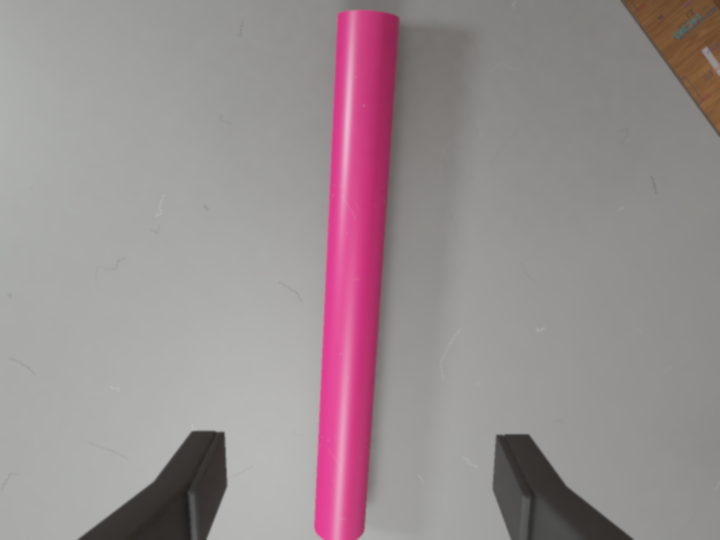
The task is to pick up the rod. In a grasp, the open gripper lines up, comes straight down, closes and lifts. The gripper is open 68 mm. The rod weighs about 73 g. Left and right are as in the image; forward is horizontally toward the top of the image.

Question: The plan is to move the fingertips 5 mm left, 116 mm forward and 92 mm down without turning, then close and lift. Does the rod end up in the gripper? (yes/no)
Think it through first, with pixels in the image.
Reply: Open fingertips: (254, 36) and (441, 37)
Their height above the table: 8 mm
Way in: clear.
The fingers overlap it by 14 mm from their tips.
Width at the pads: 22 mm
Once gripped, the pads press on it head-on.
Weight: about 73 g
Center of mass: (352, 297), 99 mm horizontally from the middle of where it's gripped
The pads can hold that.
Answer: yes

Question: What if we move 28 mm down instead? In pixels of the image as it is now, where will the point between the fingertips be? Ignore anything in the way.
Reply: (360, 410)

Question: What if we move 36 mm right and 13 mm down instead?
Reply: (490, 434)

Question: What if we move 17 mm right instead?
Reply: (428, 460)

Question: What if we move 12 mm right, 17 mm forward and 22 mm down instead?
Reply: (401, 362)
